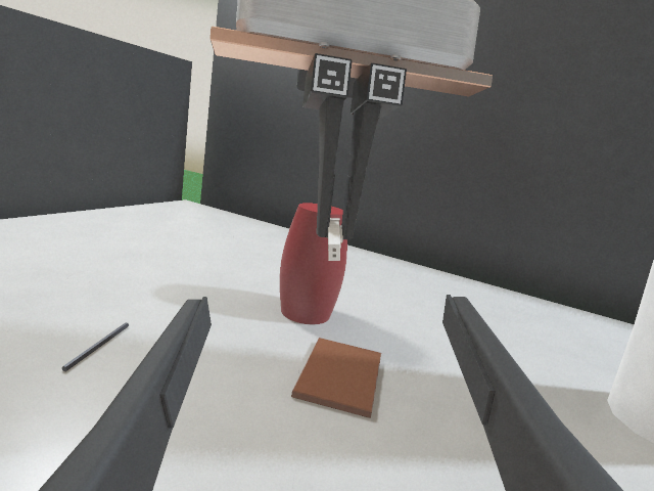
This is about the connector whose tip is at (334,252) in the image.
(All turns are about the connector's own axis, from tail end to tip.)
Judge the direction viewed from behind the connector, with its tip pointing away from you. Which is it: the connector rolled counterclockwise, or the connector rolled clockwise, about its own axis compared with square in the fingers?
clockwise
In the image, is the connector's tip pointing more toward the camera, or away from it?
toward
